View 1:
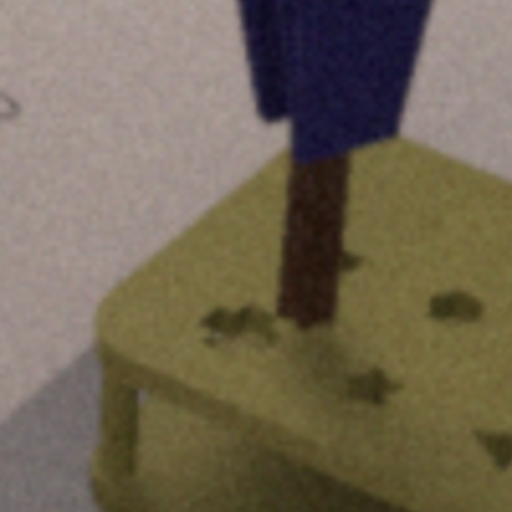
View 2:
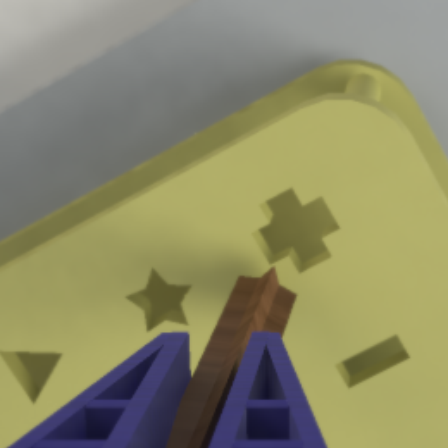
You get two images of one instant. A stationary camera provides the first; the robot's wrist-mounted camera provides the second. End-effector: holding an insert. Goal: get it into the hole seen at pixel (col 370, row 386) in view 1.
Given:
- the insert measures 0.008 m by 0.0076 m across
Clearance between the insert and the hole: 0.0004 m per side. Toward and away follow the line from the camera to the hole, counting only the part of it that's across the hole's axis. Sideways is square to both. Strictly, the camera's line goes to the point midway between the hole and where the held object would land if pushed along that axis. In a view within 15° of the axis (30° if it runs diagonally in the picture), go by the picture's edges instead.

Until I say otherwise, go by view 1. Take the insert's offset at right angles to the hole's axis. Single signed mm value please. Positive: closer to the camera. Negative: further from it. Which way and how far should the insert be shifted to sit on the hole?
11.4
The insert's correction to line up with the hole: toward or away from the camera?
Toward
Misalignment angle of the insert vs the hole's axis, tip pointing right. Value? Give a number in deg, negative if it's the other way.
-2
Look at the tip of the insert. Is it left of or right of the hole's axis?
left
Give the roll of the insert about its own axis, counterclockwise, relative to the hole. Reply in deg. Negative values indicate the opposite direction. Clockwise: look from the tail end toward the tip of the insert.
-29
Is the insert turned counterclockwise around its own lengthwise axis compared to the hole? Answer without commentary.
no
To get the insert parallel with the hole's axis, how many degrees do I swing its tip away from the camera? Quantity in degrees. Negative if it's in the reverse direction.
-1
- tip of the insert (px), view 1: (307, 314)
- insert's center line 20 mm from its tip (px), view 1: (317, 196)
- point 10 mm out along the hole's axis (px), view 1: (374, 327)
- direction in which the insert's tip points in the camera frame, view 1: [-0.16, 0.83, 0.54]
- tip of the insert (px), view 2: (265, 293)
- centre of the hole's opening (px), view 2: (160, 301)
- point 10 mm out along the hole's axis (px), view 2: (147, 327)
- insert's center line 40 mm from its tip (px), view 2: (214, 420)
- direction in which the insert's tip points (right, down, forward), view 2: [0.06, -0.37, 0.93]
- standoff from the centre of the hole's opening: 2.7 mm
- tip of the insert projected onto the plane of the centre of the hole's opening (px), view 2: (267, 287)
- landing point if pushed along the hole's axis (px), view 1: (306, 330)
